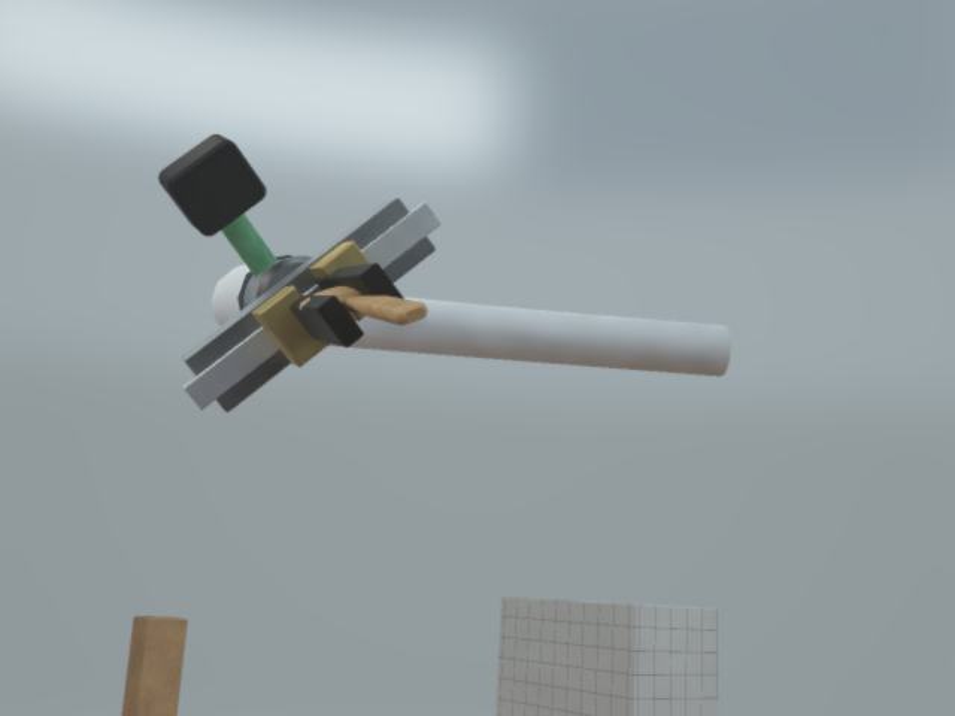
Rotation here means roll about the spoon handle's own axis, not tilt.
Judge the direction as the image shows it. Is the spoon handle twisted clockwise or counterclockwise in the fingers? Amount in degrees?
clockwise, 19.6 degrees

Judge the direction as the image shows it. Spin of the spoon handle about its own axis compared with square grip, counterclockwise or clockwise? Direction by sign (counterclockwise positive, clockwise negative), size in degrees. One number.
-19.6

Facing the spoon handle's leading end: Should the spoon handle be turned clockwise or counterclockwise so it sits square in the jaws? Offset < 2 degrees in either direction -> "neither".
counterclockwise

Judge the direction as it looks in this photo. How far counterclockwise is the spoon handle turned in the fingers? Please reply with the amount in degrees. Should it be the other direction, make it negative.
-19.6
